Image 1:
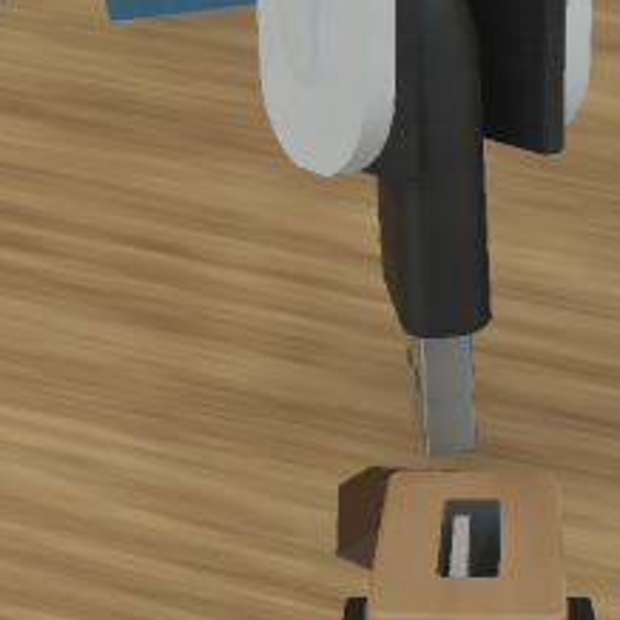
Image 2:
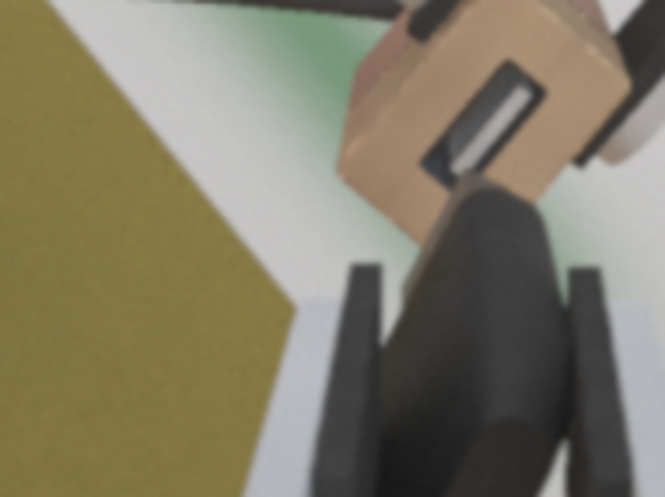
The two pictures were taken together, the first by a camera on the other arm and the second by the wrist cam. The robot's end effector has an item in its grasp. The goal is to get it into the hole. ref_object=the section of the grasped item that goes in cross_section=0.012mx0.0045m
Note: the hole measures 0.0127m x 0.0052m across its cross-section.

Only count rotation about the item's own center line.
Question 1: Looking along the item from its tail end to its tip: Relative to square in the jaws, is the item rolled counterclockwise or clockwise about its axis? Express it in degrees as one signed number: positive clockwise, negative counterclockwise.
27.3
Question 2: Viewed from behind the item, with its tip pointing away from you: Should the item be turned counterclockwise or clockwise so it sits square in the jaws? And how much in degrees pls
counterclockwise, 27.3 deg
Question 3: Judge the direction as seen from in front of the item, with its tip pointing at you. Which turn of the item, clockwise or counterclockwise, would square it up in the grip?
clockwise
